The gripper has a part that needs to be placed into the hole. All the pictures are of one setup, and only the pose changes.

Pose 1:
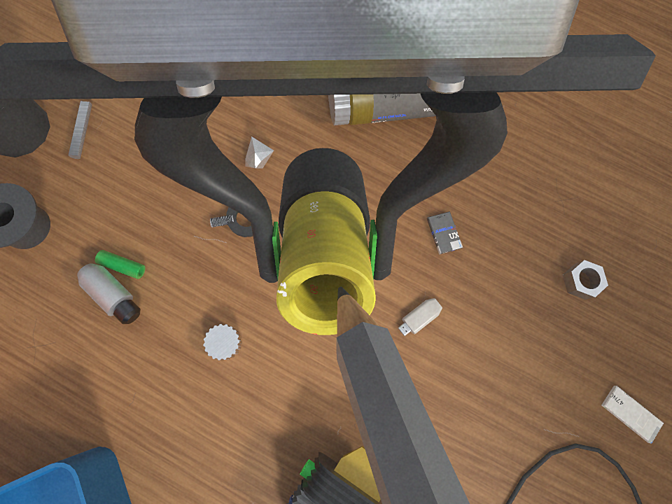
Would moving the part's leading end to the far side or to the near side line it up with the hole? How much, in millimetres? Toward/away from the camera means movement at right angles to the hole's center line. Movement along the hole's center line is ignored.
Far side, 3.7 mm

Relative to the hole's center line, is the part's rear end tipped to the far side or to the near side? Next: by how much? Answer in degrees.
Near side, 2 deg

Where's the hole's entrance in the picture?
(326, 302)

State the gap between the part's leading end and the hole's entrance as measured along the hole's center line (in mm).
0.3 mm

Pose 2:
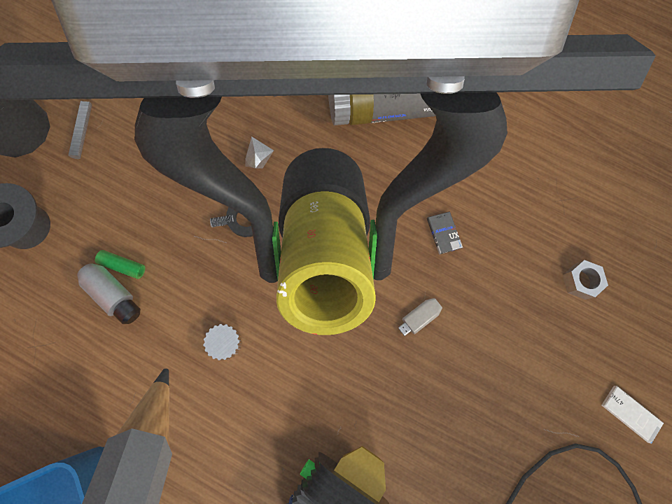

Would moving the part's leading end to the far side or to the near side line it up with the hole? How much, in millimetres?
Near side, 11.8 mm

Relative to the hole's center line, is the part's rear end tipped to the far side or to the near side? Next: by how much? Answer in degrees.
0 deg

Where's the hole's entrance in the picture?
(326, 302)

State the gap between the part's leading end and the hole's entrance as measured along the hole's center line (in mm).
11.8 mm

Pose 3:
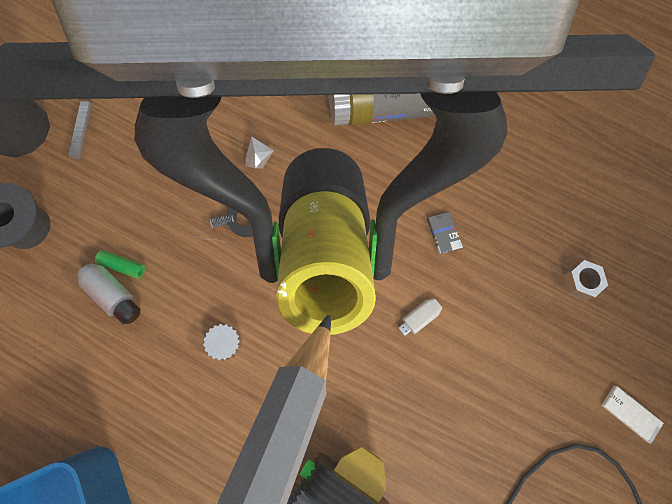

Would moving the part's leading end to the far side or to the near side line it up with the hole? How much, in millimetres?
Near side, 3.7 mm

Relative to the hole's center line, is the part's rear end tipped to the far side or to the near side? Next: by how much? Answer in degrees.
Far side, 9 deg

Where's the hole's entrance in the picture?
(326, 302)

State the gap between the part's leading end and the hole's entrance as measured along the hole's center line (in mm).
0.3 mm

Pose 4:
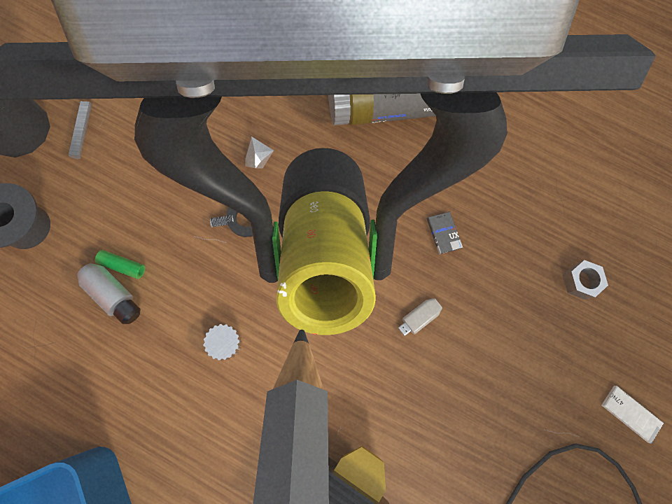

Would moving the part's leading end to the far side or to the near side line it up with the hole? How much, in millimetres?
Far side, 3.3 mm

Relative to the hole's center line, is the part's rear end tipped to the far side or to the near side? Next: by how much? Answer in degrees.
Near side, 3 deg

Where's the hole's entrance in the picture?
(326, 302)

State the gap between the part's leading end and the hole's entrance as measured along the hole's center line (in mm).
11.0 mm

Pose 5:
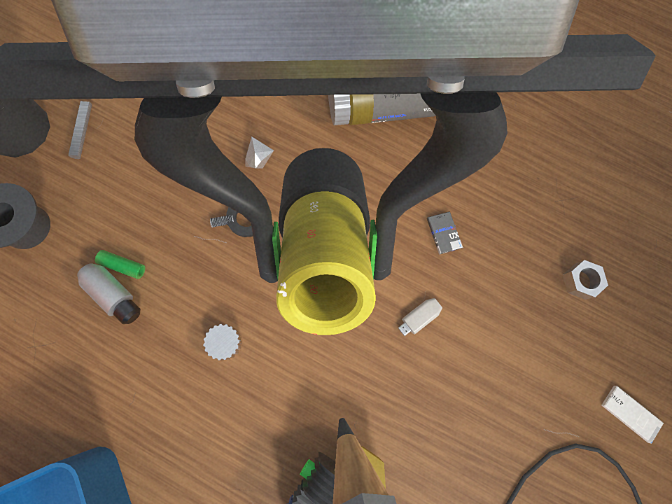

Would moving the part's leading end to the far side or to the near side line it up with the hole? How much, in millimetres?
Near side, 4.2 mm

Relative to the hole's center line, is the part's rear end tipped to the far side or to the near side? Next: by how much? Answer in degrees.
Near side, 3 deg

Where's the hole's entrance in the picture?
(326, 302)

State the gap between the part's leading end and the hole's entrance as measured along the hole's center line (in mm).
23.8 mm

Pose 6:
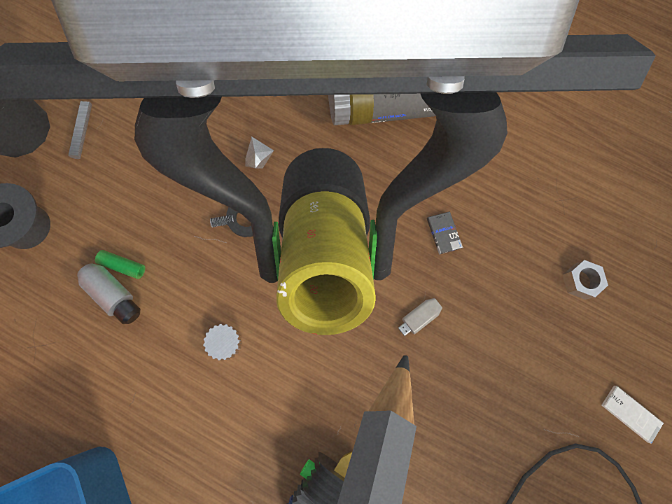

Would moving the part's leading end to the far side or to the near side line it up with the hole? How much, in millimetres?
Near side, 7.8 mm

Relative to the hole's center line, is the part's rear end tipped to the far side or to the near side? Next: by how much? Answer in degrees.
Far side, 1 deg

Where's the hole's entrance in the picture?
(326, 302)

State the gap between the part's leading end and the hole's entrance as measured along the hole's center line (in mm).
9.4 mm

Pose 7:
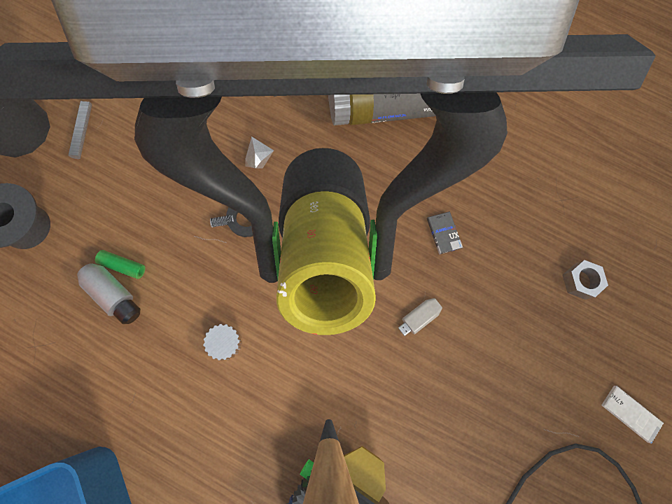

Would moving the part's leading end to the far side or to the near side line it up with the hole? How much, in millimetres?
0.0 mm

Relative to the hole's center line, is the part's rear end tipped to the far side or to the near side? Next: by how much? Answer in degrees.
0 deg

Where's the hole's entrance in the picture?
(326, 302)

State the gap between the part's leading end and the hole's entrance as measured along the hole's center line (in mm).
26.5 mm

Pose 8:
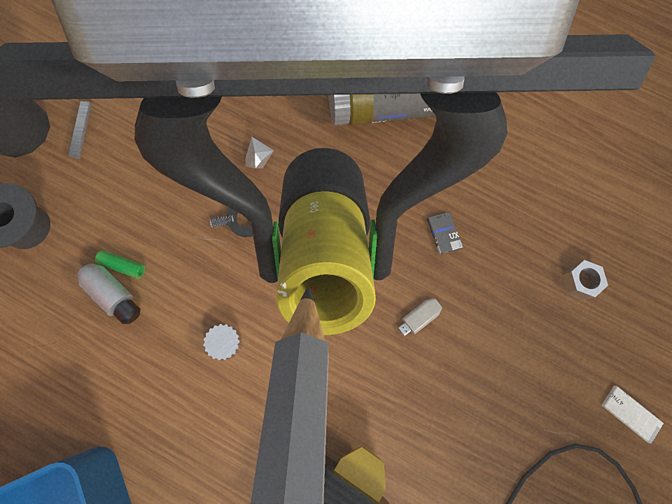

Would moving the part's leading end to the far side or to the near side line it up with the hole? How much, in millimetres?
Far side, 3.4 mm

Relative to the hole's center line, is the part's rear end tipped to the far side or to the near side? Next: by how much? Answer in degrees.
Far side, 2 deg

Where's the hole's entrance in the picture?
(326, 302)

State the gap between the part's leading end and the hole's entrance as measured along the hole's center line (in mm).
0.2 mm
